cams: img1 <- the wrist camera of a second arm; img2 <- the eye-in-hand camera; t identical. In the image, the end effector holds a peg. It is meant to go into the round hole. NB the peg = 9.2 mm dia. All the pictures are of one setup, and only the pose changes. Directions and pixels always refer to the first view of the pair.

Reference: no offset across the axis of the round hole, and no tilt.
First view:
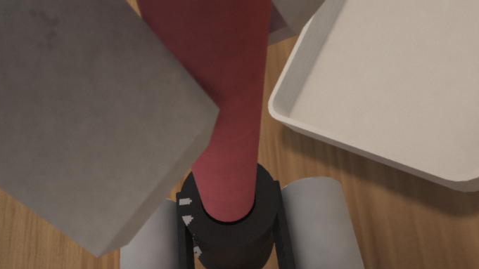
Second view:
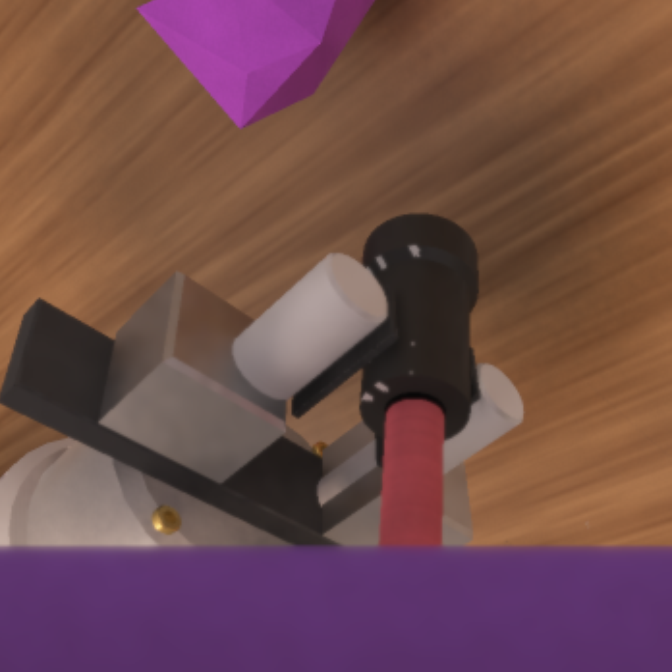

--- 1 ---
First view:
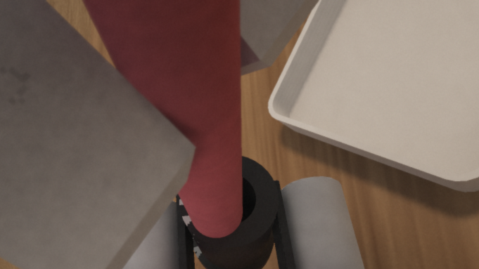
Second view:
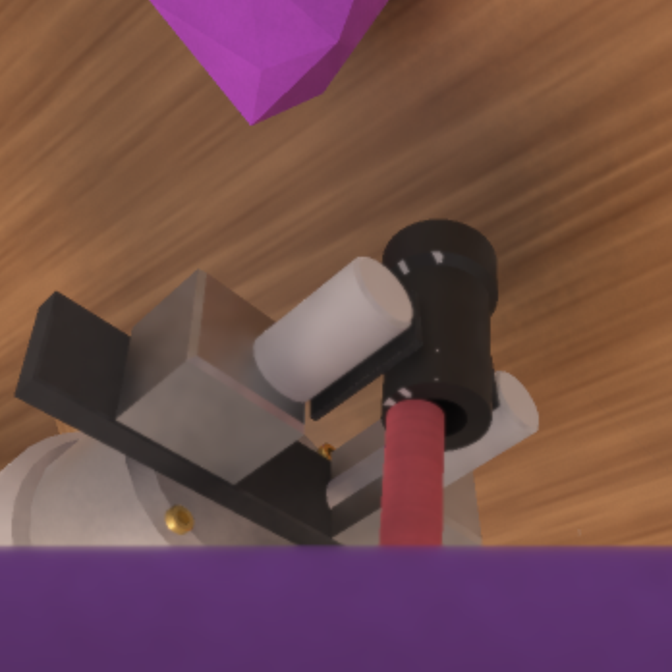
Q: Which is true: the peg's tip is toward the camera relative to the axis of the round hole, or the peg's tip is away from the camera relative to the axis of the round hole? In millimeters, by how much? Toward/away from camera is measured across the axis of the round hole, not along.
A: Toward, 2.2 mm

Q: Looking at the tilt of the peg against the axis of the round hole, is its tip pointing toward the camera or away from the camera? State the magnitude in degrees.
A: 0°

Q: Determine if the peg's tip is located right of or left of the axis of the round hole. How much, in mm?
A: Left, 2.5 mm
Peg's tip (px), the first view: (216, 212)
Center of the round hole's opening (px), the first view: (228, 198)
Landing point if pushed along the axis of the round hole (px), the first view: (216, 212)

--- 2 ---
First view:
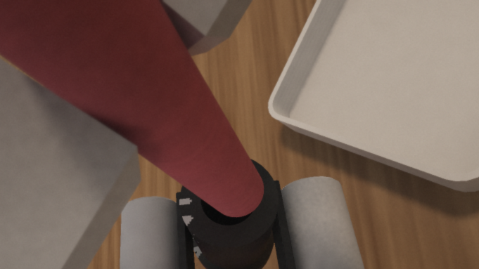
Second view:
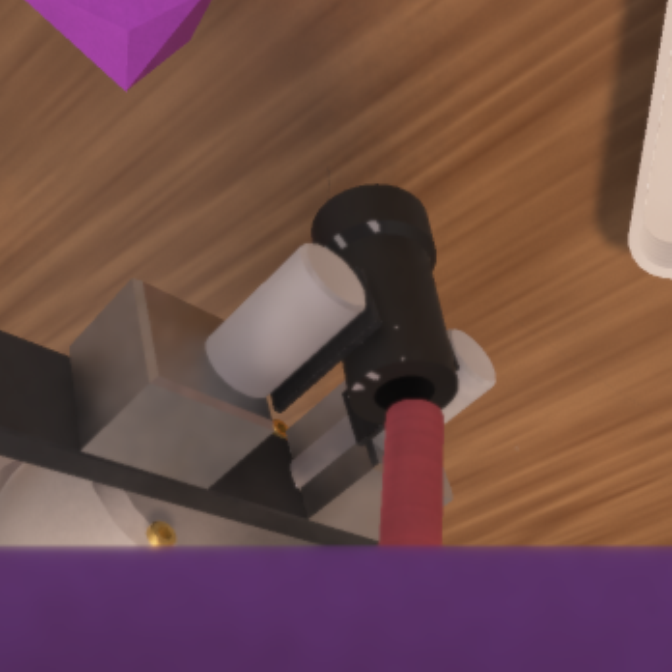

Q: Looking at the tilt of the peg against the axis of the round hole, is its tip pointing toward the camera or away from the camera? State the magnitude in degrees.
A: Away, 5°

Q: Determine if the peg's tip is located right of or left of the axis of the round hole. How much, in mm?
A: Right, 1.6 mm
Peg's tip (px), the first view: (236, 190)
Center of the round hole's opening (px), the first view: (228, 198)
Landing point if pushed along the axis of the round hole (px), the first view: (236, 198)

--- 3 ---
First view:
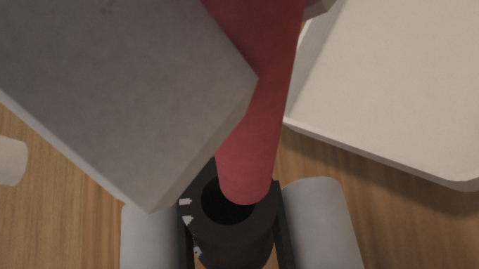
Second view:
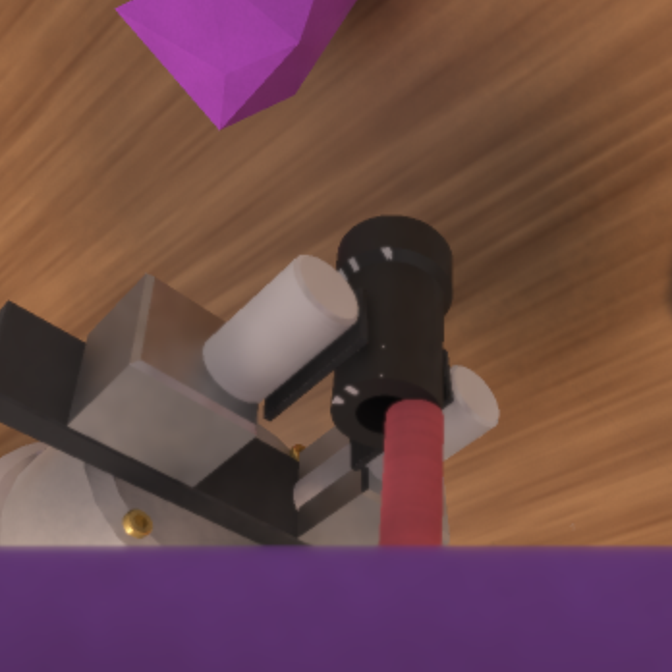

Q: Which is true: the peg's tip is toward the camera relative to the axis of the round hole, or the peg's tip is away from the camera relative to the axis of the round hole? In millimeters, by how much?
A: Away, 3.2 mm

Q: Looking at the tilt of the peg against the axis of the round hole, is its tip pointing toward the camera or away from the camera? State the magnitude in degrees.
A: 0°

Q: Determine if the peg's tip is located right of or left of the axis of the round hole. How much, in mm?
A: Right, 3.1 mm
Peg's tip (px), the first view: (244, 180)
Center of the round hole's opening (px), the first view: (228, 198)
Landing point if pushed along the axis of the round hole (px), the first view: (244, 181)
